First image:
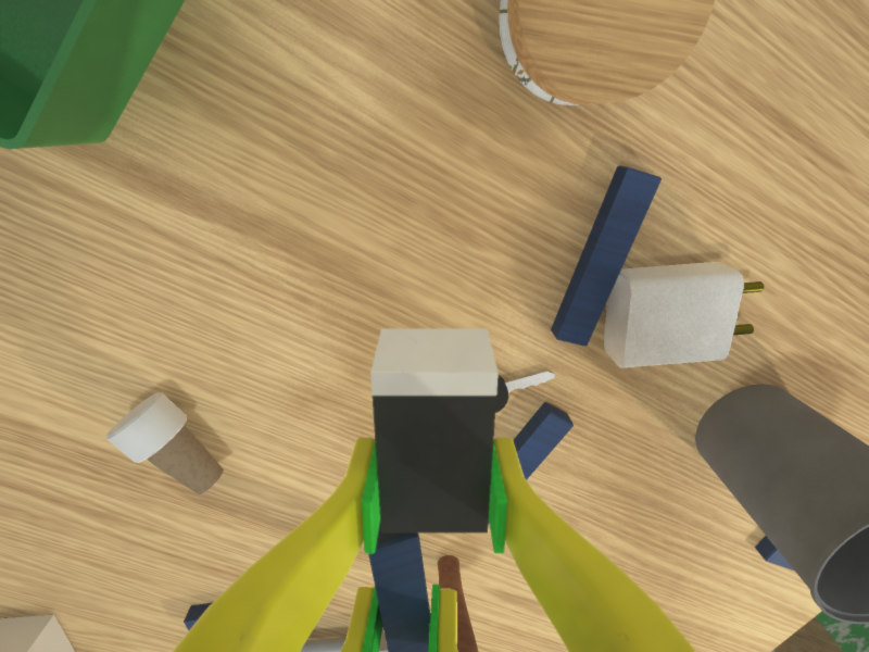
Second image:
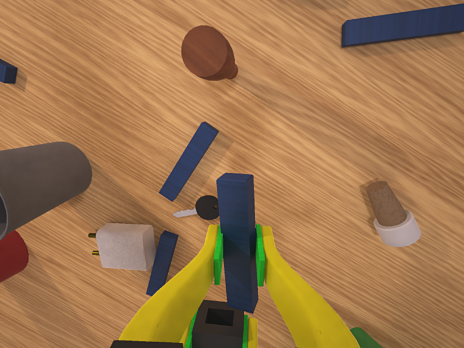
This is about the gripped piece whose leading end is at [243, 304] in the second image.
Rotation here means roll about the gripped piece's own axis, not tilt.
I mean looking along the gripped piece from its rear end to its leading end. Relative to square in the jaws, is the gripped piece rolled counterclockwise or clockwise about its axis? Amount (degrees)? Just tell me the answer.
Clockwise, 20°
